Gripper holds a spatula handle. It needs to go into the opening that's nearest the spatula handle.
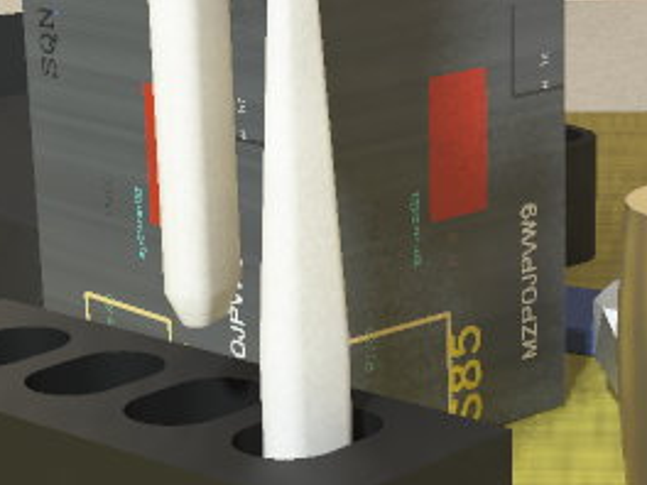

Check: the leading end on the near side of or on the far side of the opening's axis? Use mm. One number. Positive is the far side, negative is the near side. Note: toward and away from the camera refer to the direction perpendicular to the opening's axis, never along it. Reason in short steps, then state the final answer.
Leading end at [205, 318], opening at [196, 400]
Gap along the axis ≈ 11.1 mm
Pushed straight in, it lands at [209, 411]
Its miss has a component of 11.6 px to the near side
Scale that way ≈ 2.78 px/mm
Offset = 11.6 / 2.78 = 4.2 mm
Answer: -4.2
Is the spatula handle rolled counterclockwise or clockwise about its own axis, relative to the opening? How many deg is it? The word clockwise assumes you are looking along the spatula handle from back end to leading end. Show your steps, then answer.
Across its leading end, its midline runs from [191, 316] to [218, 319]
Matched to the opening, that would run from [194, 315] to [215, 321]
So it's rolled about 17° counterclockwise
Answer: 17° counterclockwise
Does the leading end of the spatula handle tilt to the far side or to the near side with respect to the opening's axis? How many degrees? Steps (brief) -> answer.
If it were straight, the spatula handle would be seen about 74° from end-on
It's seen about 74° from end-on
Its back end leans 74 - 74 = 0°
Answer: 0°
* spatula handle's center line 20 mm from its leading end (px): [196, 143]
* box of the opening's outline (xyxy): [123, 377, 269, 425]
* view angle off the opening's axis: 72°
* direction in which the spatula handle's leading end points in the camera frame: [0.05, 0.95, 0.32]
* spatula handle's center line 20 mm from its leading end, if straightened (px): [196, 143]
